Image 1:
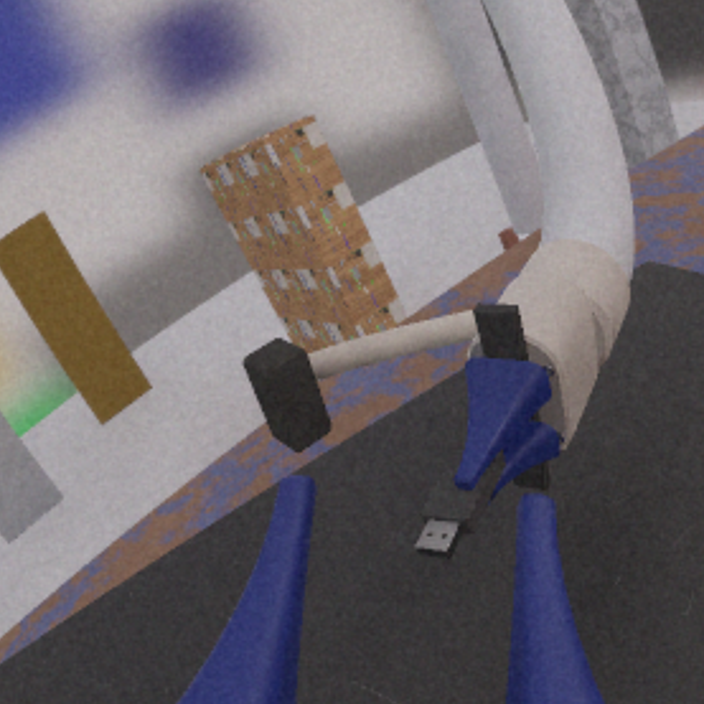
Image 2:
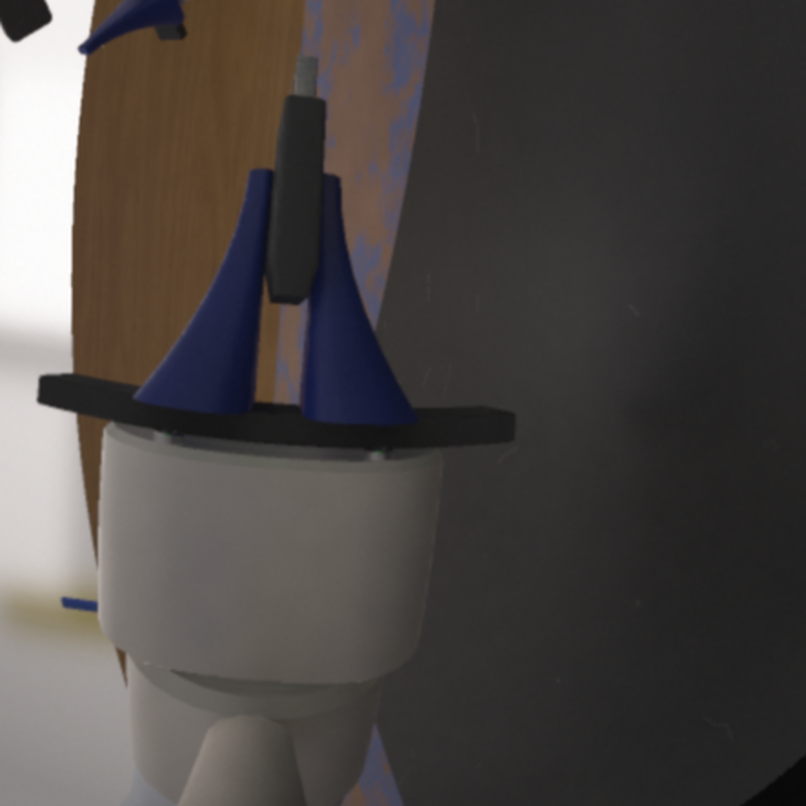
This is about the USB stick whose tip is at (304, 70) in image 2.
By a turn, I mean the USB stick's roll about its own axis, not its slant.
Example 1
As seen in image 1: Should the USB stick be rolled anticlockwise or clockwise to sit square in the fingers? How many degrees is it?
Clockwise, 6°
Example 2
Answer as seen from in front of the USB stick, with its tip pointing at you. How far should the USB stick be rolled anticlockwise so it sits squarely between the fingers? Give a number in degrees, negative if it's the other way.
-6
